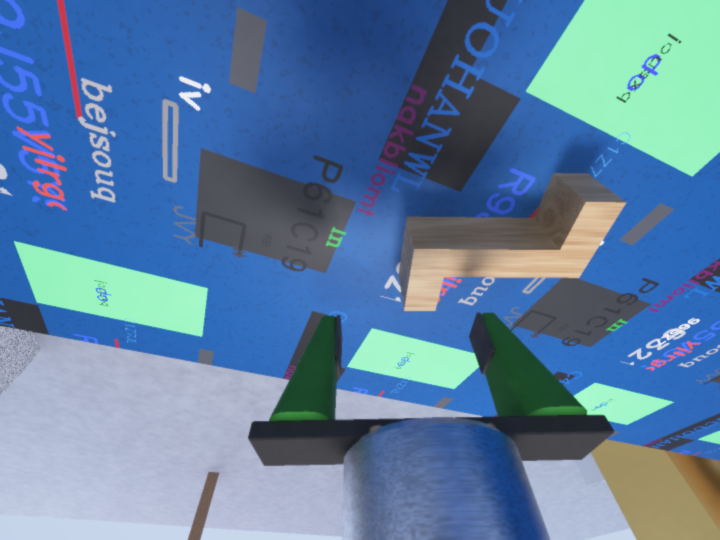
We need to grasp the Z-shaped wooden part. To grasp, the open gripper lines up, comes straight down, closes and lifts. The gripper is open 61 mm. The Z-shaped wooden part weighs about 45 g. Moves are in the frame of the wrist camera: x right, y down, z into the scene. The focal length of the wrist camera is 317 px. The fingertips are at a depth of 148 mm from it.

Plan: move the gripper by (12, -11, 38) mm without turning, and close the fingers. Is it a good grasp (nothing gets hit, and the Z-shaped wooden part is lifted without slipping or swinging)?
Yes

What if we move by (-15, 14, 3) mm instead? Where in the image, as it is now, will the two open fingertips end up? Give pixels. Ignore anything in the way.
(311, 354) and (439, 352)

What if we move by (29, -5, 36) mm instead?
(395, 307) and (500, 305)

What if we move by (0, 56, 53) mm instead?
(346, 399) and (442, 397)

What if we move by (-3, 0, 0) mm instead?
(334, 326) and (465, 324)

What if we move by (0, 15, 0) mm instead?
(341, 360) and (472, 357)

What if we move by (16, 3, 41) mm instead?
(372, 319) and (475, 317)

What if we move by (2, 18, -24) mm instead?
(344, 382) and (499, 379)
